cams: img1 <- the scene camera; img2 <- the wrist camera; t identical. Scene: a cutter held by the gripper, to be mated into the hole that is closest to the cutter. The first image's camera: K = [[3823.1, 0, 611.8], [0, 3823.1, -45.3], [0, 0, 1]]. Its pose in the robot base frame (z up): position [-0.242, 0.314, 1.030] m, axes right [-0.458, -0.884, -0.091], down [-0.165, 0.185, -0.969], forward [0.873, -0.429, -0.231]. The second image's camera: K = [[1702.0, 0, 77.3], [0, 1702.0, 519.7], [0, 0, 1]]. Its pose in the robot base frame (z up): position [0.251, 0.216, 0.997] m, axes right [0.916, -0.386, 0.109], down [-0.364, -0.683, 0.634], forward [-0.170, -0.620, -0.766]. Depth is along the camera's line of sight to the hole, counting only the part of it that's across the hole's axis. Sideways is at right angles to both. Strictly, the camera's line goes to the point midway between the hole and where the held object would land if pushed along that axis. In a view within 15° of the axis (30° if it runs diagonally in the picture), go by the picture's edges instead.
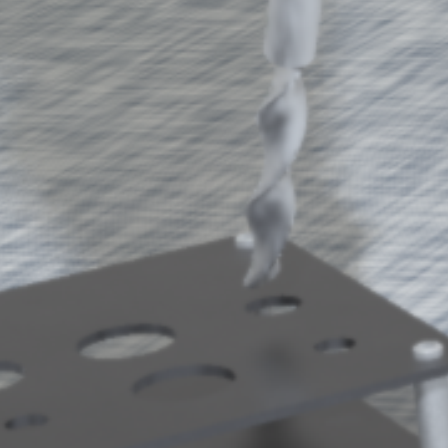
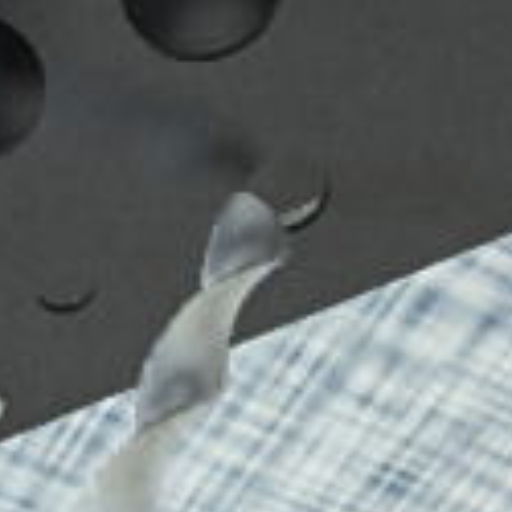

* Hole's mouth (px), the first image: [273, 305]
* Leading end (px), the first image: [261, 275]
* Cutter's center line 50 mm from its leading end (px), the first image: [293, 12]
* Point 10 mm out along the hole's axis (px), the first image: [265, 239]
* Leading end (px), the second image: [261, 219]
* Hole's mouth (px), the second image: [285, 195]
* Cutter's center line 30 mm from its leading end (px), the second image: [149, 453]
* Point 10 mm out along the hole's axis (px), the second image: [308, 249]
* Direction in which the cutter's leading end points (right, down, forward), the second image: [0.36, -0.73, 0.58]
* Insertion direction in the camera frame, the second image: [-0.11, -0.63, 0.77]
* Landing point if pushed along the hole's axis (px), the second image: [249, 188]
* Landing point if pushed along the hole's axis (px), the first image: [266, 313]

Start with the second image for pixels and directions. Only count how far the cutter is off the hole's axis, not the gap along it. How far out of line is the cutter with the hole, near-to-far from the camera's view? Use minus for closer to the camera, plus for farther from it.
-2.3 mm

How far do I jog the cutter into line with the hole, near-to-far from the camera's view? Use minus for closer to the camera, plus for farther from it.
+2.3 mm

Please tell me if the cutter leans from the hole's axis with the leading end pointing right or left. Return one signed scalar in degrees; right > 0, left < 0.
30
